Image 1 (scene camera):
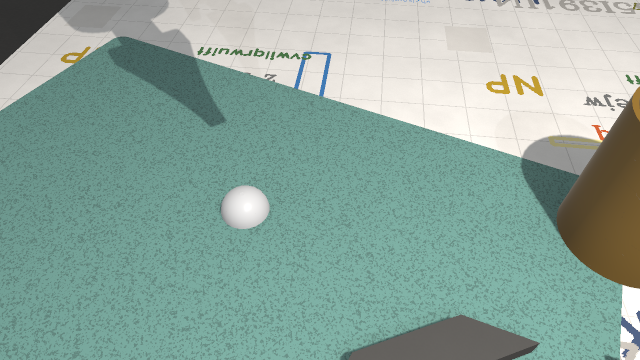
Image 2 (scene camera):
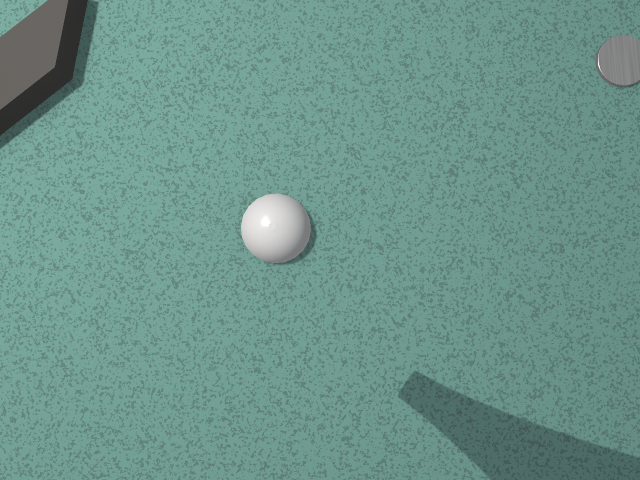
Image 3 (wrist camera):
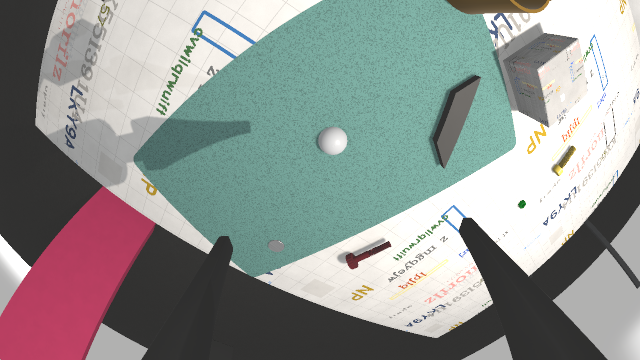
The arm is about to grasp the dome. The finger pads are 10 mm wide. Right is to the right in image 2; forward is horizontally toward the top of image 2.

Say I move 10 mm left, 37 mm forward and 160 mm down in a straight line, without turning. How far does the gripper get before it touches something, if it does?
All the way
